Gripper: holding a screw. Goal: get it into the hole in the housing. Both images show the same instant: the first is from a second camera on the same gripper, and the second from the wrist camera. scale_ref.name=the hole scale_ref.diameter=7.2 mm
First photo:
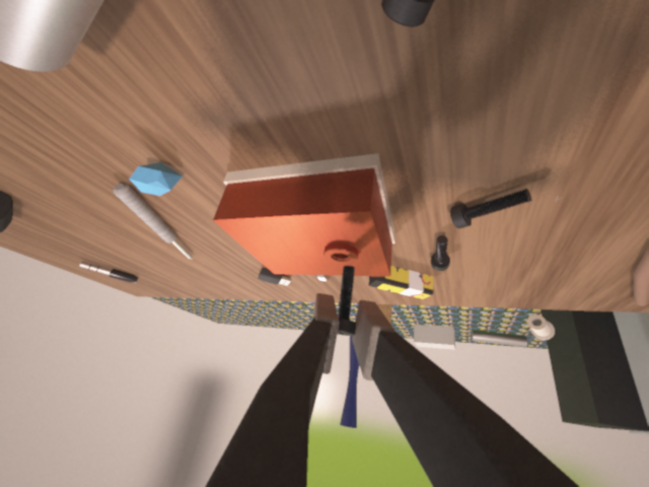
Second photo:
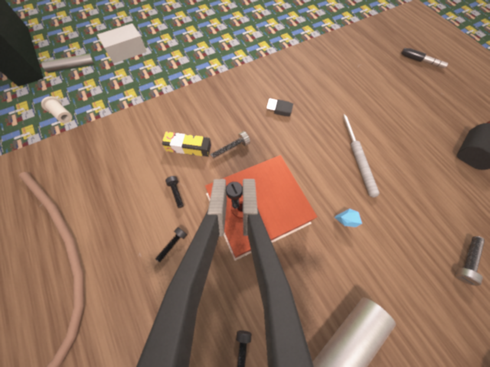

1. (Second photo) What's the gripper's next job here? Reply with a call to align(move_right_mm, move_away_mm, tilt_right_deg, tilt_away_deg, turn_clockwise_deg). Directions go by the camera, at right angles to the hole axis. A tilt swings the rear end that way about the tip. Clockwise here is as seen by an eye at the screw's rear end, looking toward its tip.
align(4.7, -0.2, 1, -4, 0)
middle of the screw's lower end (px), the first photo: [349, 267]
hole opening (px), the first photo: [340, 257]
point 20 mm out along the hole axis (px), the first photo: [334, 297]
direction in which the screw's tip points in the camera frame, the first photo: [0.14, -0.91, 0.40]
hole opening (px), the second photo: [241, 207]
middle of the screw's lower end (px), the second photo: [235, 205]
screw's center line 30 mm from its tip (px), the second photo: [234, 189]
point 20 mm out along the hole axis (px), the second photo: [242, 199]
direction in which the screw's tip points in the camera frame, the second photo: [-0.01, 0.44, 0.90]
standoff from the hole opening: 4 mm
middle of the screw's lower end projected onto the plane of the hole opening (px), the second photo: [235, 206]
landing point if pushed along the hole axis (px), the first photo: [350, 259]
